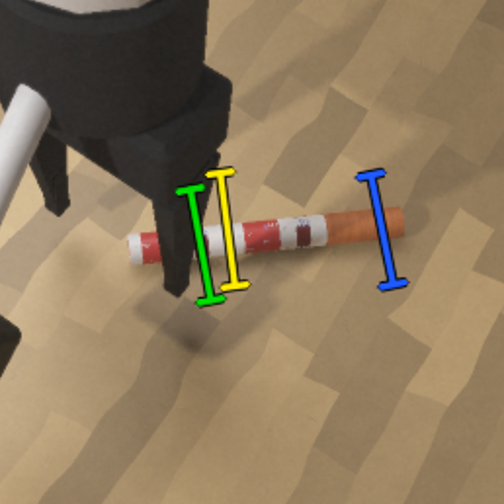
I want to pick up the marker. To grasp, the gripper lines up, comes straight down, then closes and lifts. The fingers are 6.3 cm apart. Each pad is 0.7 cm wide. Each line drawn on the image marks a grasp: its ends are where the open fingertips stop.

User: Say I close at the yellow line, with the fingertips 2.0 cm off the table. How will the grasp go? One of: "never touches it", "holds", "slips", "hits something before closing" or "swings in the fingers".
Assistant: never touches it
